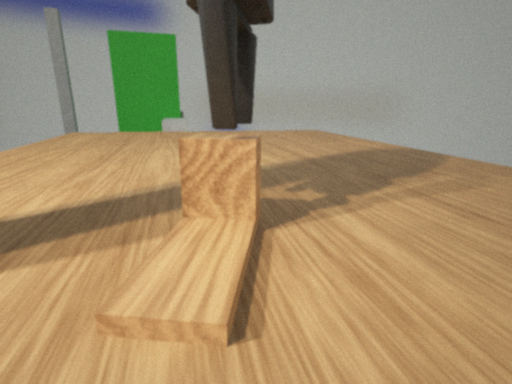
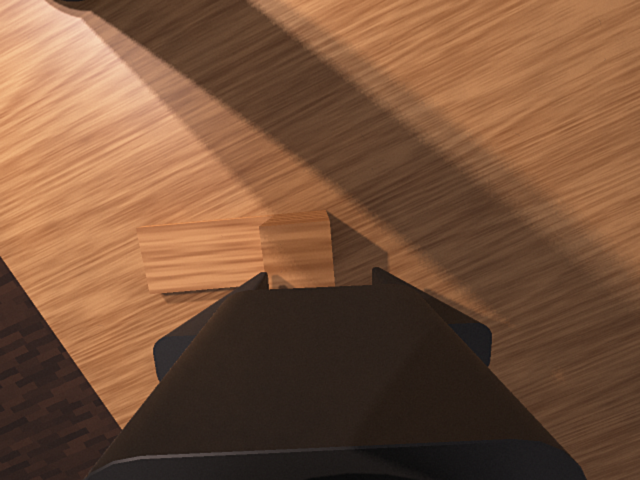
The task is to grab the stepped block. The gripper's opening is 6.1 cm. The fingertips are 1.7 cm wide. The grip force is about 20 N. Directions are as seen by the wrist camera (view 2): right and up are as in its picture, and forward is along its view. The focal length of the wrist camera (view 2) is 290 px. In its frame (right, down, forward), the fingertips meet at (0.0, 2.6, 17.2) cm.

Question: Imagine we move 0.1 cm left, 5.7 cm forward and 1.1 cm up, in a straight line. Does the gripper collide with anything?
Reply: Yes.

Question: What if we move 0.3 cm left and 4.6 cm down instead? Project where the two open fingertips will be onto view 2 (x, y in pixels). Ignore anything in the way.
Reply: (263, 363) and (366, 358)

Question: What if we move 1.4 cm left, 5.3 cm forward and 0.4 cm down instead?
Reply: (262, 279) and (341, 276)
